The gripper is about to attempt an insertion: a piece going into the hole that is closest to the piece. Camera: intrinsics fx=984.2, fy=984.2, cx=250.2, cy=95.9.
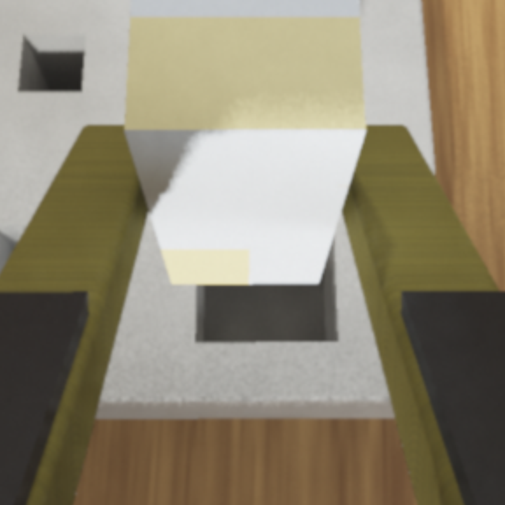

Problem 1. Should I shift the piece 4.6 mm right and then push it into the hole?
Yes. It's already straight, so go ahead.
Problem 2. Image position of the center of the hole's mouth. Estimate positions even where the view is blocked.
(265, 271)
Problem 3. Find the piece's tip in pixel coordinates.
(245, 212)
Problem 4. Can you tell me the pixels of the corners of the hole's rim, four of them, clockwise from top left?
(197, 204), (333, 204), (338, 342), (194, 342)
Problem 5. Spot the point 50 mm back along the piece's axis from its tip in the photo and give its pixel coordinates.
(245, 116)
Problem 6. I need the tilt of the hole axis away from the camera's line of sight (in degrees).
13 degrees
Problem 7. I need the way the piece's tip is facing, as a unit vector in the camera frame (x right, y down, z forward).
[-0.01, 0.39, 0.92]
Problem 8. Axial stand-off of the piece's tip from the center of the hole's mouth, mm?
Unclear when looking along the axis: probably 24 to 48 mm. A look from the side would help.
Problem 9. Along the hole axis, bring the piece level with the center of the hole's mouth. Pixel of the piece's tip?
(246, 264)
